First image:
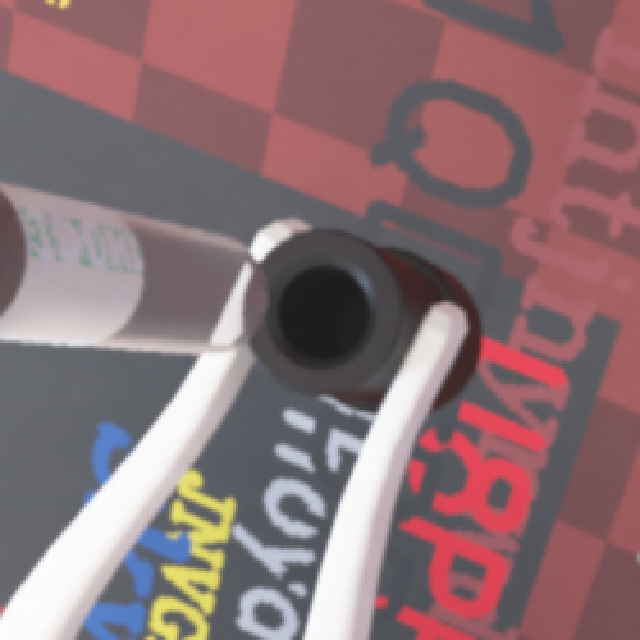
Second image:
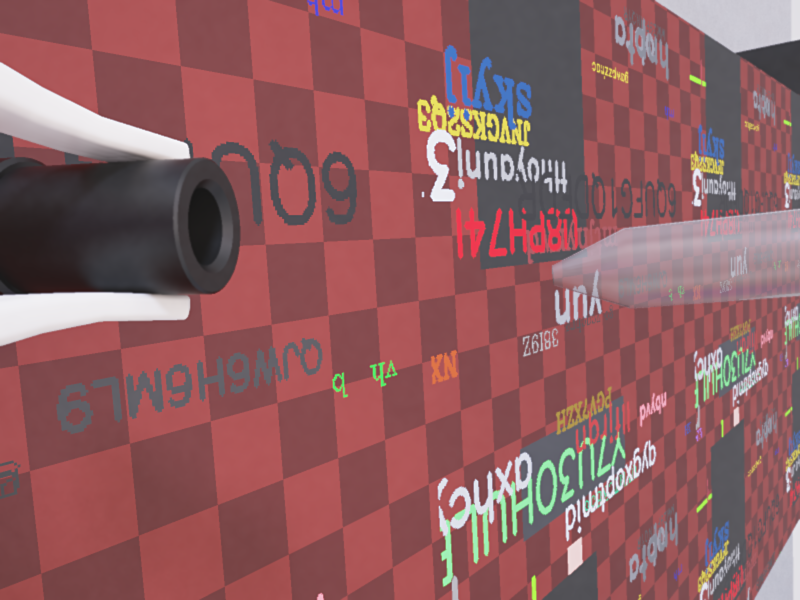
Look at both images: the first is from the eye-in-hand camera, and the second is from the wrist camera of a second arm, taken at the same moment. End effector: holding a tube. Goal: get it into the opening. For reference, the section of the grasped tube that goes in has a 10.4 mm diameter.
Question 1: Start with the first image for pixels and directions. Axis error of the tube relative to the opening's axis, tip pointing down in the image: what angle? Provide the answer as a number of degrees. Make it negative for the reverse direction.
-1.3

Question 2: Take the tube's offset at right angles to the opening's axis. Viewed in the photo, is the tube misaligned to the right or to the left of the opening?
Right

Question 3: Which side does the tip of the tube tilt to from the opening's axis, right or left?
right

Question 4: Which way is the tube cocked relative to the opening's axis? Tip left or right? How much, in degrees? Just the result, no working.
6.1 degrees right
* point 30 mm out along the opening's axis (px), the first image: [244, 288]
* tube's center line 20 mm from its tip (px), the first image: [155, 286]
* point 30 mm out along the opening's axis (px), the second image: [410, 220]
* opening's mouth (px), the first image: [320, 312]
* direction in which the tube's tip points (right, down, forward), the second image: [-0.95, 0.08, 0.29]
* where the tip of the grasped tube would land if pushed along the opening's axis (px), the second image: [214, 279]

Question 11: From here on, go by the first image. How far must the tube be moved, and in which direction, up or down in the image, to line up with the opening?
3 mm up
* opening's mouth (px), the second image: [211, 226]
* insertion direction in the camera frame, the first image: [0.18, 0.01, 0.98]
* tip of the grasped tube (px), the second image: [552, 275]
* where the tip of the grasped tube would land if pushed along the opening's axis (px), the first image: [378, 337]
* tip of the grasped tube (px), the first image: [254, 301]
